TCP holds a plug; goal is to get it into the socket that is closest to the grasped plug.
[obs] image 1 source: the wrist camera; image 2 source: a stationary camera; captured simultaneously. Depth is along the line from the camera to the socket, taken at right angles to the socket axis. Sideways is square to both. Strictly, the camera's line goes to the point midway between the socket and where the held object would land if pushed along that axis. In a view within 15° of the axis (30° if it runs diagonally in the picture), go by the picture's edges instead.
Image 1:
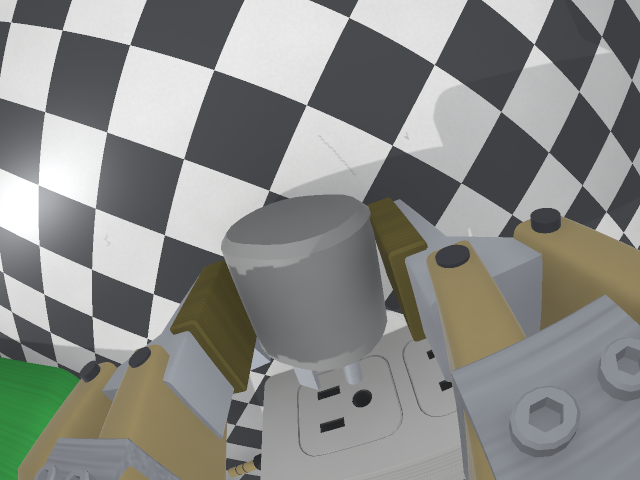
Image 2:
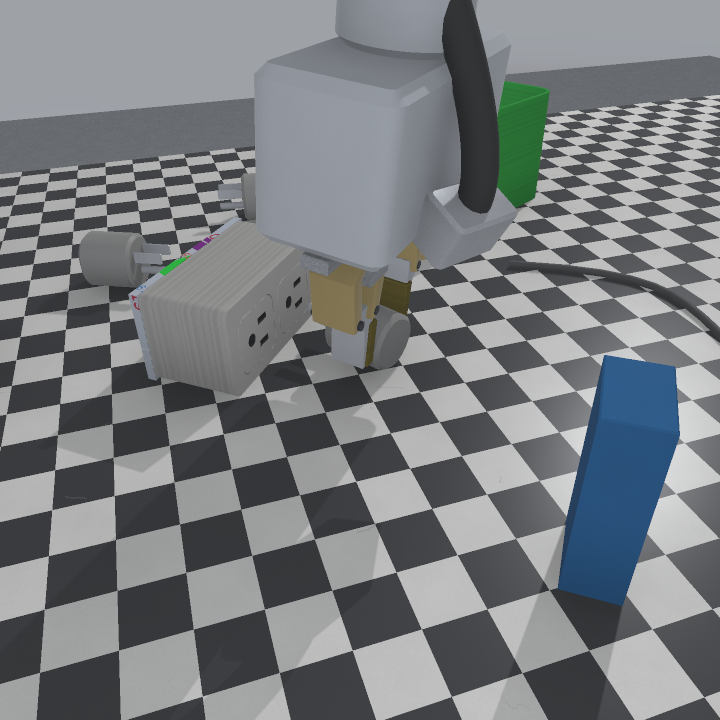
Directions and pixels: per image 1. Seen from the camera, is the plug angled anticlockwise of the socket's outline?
No
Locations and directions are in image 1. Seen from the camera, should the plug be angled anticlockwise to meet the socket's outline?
Yes
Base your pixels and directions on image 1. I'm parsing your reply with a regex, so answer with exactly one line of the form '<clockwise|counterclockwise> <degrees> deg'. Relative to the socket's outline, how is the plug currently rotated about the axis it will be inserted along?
clockwise 32 deg
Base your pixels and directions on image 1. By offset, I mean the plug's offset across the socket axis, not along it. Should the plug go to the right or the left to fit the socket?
It should go to the left.
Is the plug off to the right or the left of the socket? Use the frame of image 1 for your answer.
It's off to the right.
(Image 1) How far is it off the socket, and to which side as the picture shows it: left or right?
4 mm to the right
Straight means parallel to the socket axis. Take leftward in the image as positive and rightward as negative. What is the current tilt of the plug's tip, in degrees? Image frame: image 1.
14°
